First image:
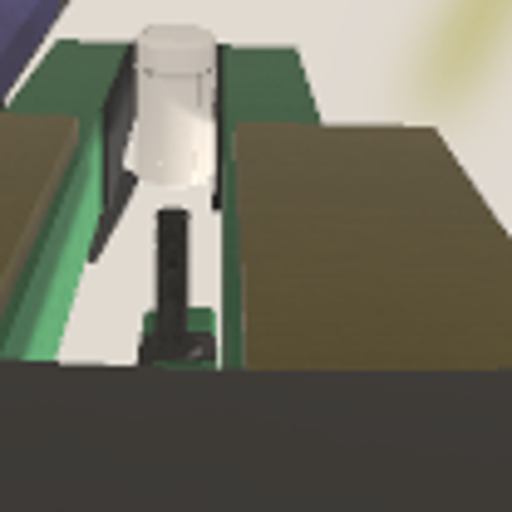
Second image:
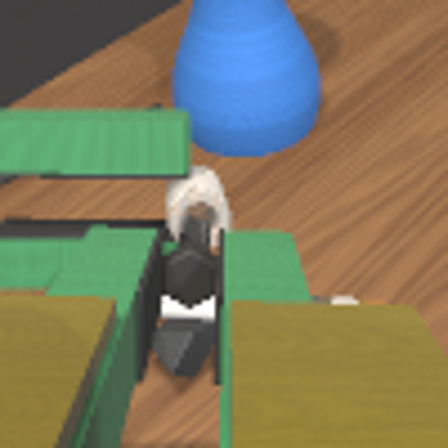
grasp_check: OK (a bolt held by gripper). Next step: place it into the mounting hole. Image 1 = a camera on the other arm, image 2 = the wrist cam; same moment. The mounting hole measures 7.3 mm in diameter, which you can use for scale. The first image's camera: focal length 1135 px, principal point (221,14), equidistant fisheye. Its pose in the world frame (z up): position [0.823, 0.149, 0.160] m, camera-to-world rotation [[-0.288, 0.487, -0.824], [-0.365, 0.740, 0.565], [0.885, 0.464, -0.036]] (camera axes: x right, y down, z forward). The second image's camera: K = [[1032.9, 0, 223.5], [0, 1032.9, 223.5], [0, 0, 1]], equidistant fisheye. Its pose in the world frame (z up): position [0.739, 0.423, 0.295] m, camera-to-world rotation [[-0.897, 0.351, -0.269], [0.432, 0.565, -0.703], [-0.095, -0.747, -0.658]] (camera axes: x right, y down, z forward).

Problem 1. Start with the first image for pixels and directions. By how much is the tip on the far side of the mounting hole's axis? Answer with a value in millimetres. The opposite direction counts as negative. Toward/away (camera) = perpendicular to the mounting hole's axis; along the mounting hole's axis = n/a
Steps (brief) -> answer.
The first image: tip at (173,212), mounting hole at (173,172)
The second image: tip at (195,230), mounting hole at (200,221)
Let g be the gap along the axis, d the offset away from the first image's camera, and s the offset to the right in the first image
s ≈ 0.0 mm
In the first image it looks 6.6 mm out along the axis: 0.93 g - 0.38 d = 6.6
In the second image it looks -1.2 mm across the axis (right is positive): 0.97 d + 0.24 s = -1.2
Solving: g = 6.6 mm, d = -1.2 mm
Final answer: -1.2
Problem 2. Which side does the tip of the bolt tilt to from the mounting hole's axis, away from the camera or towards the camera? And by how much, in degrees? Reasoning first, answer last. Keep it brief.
Tip at (173,212)
20 mm back along its center line: (171,322)
If it were straight, that would be at (171,317)
The difference has a component of 5.1 px towards the camera
At about 2.85 px/mm, that's 5.1 / 2.85 = 1.8 mm
Its tail end leans asin(1.8 / 20) = 5° that way, so its tip points away from the camera
Final answer: 5° away
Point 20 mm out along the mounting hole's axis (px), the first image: (171,280)
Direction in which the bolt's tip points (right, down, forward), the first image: [0.03, -0.99, -0.15]
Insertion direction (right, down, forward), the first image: [0.03, -0.97, -0.24]
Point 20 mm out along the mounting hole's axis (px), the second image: (206,251)
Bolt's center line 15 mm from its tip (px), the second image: (192,254)
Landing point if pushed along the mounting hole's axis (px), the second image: (193,221)
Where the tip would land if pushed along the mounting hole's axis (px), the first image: (173,175)
